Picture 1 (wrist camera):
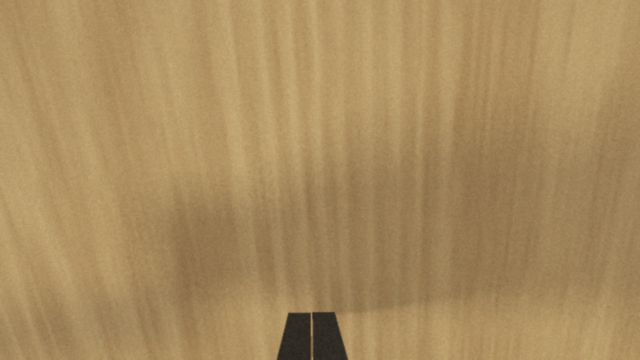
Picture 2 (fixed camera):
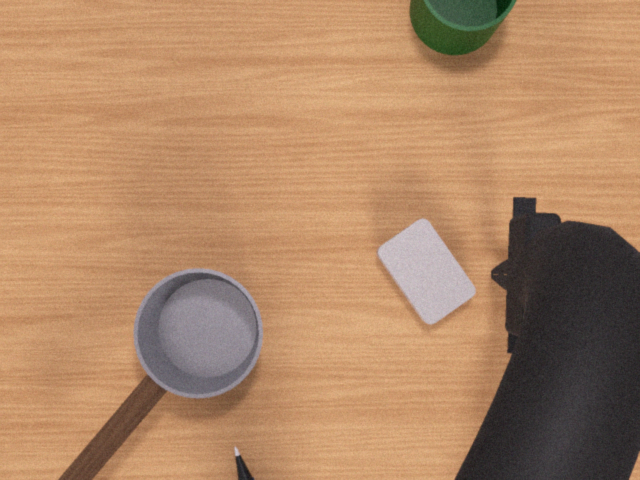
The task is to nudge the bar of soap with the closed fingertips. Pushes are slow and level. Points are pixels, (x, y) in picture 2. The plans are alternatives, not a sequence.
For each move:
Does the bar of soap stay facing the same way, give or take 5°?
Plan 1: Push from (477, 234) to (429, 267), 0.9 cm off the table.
Yes
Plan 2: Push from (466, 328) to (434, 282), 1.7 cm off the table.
Yes
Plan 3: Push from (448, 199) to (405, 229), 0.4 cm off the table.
No
